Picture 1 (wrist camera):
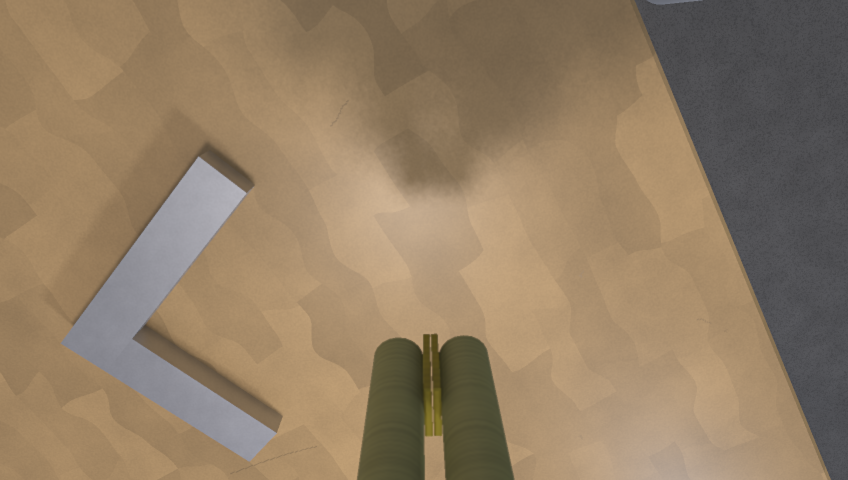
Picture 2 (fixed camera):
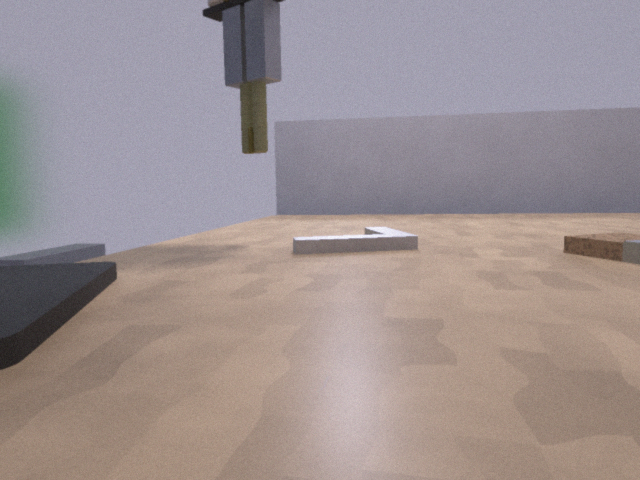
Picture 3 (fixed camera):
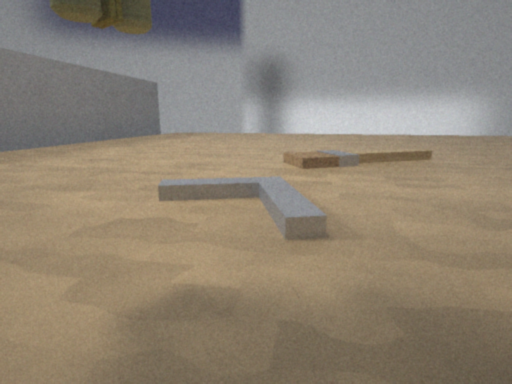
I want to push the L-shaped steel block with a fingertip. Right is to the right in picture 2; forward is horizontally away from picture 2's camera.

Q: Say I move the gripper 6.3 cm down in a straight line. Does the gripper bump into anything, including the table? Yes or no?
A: No
